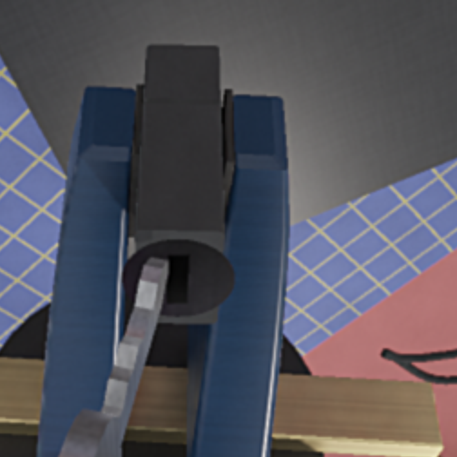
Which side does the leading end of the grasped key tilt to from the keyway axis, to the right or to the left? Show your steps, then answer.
Leading end at (159, 265)
20 mm back along its center line: (116, 407)
If it were straight, that would be at (154, 400)
The difference has a component of 38.5 px to the left
At about 9.19 px/mm, that's 38.5 / 9.19 = 4.2 mm
Its rear end leans asin(4.2 / 20) = 12° that way, so its leading end points to the right
Final answer: Right

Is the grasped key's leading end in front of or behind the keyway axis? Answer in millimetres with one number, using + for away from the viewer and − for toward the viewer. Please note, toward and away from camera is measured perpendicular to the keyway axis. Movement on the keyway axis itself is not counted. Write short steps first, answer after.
Leading end at (159, 265), keyway at (177, 279)
Gap along the axis ≈ 2.5 mm
Pushed straight in, it lands at (159, 250)
Its miss has a component of 28.6 px toward the viewer
Scale that way ≈ 5.55 px/mm
Offset = 28.6 / 5.55 = 5.2 mm
Final answer: -5.2

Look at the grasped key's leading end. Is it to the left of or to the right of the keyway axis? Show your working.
Leading end at (159, 265), keyway at (177, 279)
Gap along the axis ≈ 2.5 mm
Pushed straight in, it lands at (159, 250)
Its miss has a component of 19.1 px to the left
Scale that way ≈ 7.99 px/mm
Offset = 19.1 / 7.99 = 2.4 mm
Final answer: Left

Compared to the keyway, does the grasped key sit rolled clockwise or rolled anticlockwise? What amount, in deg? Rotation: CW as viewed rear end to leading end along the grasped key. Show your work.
Across its leading end, its midline runs from (150, 263) to (167, 267)
Matched to the keyway, that would run from (150, 263) to (167, 266)
So it's rolled about 1° clockwise
Final answer: Clockwise, 1 degree

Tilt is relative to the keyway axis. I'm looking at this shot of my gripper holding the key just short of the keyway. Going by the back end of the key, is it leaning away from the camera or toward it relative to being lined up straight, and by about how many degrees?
Away from the camera, 7°

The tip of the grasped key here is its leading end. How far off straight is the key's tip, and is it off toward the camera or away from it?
7°, toward the camera

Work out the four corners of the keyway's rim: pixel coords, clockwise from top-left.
(167, 254), (189, 254), (187, 303), (166, 303)

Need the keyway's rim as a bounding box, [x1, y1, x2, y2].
[166, 254, 189, 303]

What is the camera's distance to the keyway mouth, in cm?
11.4 cm

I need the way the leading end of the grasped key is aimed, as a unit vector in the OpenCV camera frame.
[0.26, -0.83, 0.50]
